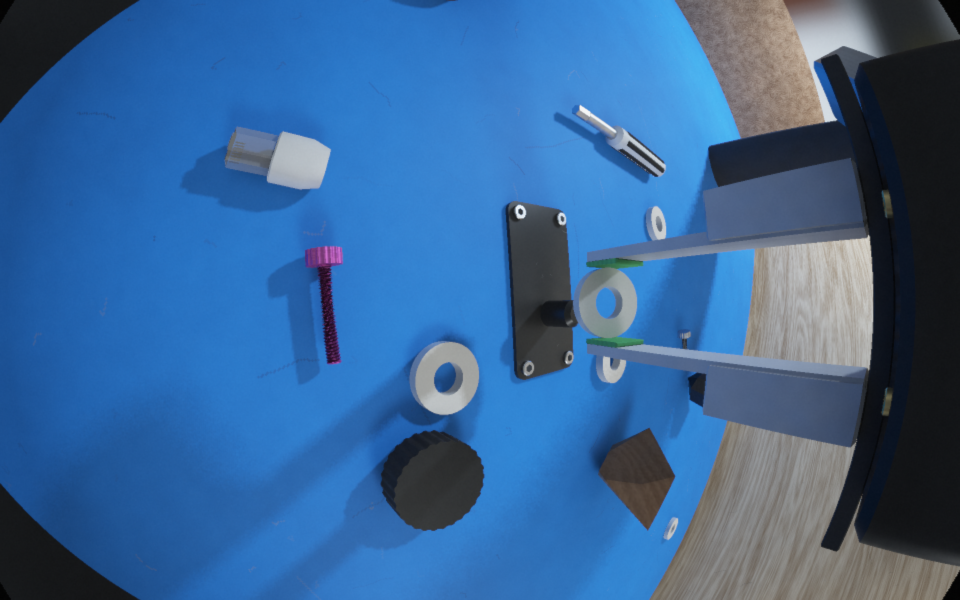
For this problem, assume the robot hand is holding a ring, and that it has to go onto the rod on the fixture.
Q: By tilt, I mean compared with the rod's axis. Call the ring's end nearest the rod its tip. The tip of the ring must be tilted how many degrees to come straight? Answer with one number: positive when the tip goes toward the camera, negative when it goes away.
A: +25°
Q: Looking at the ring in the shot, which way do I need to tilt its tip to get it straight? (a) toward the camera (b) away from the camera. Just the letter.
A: a
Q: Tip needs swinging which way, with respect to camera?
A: Toward the camera.
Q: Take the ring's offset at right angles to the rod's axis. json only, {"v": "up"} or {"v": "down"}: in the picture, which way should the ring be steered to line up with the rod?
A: {"v": "down"}
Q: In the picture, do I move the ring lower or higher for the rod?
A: Move it lower in the picture.
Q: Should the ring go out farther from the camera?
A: Yes
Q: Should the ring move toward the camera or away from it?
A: away
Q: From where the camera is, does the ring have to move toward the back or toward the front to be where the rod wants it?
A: back
